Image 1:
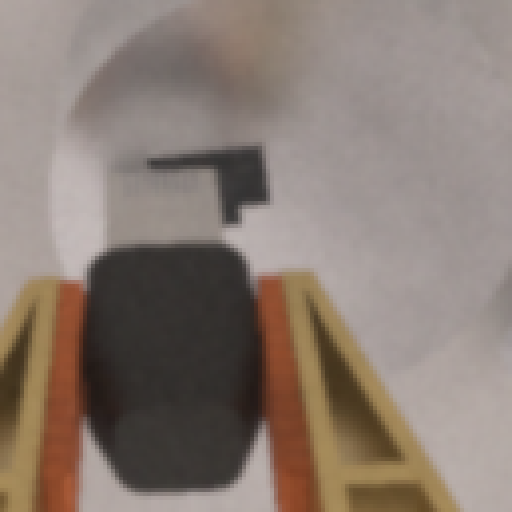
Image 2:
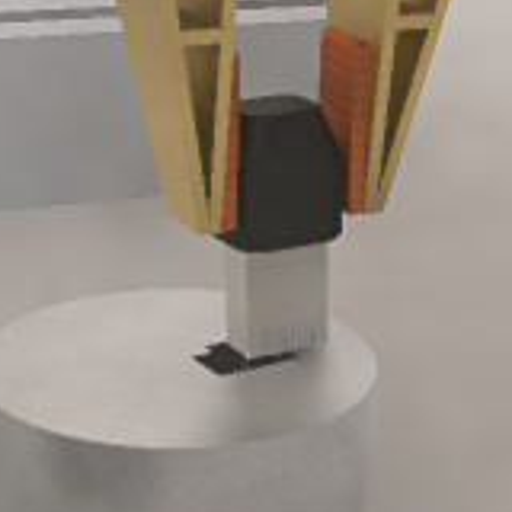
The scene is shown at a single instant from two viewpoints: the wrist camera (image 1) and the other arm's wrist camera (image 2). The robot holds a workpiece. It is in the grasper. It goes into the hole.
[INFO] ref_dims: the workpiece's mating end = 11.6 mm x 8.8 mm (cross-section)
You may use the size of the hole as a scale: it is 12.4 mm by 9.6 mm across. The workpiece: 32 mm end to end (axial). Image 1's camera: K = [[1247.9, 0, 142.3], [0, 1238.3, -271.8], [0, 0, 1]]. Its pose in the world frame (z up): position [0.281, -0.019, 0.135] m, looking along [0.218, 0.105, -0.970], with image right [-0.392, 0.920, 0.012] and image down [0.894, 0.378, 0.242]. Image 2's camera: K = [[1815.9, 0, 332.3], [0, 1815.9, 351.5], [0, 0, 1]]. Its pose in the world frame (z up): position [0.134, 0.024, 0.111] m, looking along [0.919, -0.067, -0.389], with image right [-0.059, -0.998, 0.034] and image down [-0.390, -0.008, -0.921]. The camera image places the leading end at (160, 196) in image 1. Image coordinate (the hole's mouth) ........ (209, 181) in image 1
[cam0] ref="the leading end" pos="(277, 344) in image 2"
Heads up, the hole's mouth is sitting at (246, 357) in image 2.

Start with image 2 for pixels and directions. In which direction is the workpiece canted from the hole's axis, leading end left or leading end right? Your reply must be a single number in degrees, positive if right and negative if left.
2
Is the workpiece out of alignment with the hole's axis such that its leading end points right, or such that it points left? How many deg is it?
right, 2°
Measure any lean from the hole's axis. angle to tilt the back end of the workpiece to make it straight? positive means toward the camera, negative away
+2°
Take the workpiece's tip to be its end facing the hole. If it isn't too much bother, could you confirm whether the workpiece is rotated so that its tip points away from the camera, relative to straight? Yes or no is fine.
No
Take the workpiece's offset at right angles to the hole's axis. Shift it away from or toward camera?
Toward
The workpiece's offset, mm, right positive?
4.1 mm
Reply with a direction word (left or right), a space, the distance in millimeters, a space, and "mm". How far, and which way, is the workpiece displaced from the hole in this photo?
right 4.1 mm
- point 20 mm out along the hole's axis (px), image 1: (223, 312)
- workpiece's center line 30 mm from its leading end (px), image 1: (178, 429)
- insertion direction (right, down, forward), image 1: [-0.01, -0.24, 0.97]
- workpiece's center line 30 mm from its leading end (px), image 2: (272, 120)
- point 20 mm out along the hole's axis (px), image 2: (248, 210)
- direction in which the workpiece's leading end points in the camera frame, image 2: [0.01, 0.93, 0.36]
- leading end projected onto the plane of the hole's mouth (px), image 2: (277, 347)
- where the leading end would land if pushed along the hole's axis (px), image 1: (160, 193)
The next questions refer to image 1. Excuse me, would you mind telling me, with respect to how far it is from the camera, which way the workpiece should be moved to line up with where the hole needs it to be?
Nearer the camera
